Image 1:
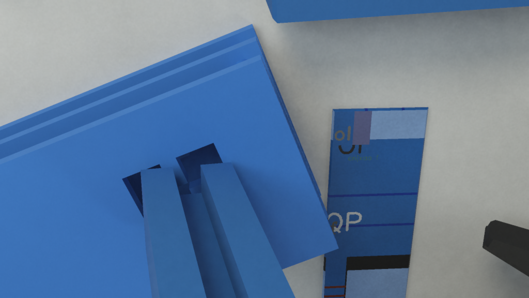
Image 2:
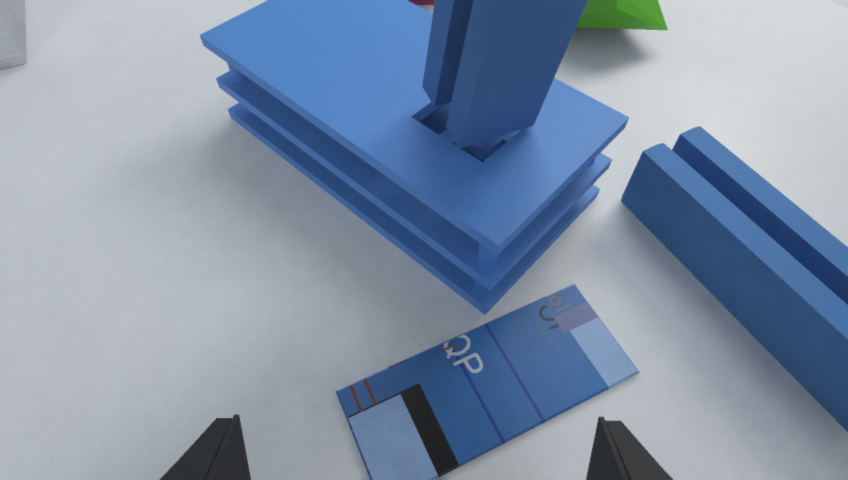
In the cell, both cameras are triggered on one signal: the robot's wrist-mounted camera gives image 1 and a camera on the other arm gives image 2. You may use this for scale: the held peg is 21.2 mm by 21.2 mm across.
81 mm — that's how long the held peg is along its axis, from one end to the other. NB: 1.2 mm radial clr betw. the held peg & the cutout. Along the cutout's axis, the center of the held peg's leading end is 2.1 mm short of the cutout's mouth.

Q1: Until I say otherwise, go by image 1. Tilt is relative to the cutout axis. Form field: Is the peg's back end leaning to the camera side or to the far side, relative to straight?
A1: The back end leans 4° to the camera side.
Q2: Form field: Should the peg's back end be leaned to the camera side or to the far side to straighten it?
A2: The back end should be leaned 4° to the far side.
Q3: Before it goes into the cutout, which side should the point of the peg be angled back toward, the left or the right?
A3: It should be angled back toward the right.
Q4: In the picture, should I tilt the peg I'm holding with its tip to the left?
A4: No
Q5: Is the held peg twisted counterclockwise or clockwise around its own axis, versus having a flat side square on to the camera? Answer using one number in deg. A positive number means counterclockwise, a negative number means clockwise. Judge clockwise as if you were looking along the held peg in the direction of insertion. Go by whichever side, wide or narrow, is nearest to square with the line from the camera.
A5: -12
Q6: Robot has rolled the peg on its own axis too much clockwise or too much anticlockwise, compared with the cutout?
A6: clockwise
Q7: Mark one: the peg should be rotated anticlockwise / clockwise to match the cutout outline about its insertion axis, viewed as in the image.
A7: anticlockwise
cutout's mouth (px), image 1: x=187, y=201
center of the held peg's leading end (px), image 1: x=187, y=204
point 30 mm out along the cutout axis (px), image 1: x=184, y=273
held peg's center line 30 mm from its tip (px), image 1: x=205, y=271
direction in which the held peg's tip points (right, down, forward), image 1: [-0.22, -0.36, 0.91]
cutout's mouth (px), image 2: x=475, y=115
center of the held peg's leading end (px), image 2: x=476, y=108
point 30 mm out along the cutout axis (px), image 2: x=486, y=7
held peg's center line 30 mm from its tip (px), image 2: x=504, y=8
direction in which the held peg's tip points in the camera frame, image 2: [-0.12, 0.49, 0.87]
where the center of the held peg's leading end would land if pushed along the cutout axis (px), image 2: x=475, y=114
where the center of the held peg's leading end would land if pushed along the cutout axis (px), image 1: x=187, y=200
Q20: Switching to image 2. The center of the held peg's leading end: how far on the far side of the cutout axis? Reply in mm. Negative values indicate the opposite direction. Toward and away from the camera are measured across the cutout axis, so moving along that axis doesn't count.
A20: 0.1
